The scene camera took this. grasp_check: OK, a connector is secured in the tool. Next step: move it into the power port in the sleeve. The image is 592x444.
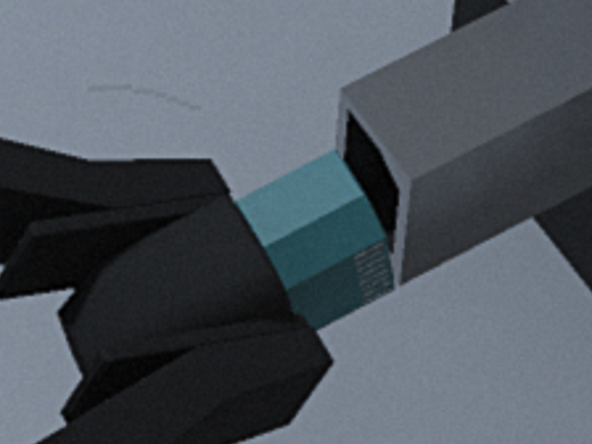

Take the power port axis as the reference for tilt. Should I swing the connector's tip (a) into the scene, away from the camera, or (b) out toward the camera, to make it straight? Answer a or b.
a
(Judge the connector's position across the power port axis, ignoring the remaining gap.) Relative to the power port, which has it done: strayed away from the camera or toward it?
toward
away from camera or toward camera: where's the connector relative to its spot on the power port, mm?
toward camera, 19 mm
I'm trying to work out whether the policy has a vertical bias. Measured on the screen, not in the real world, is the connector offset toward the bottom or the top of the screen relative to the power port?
Bottom
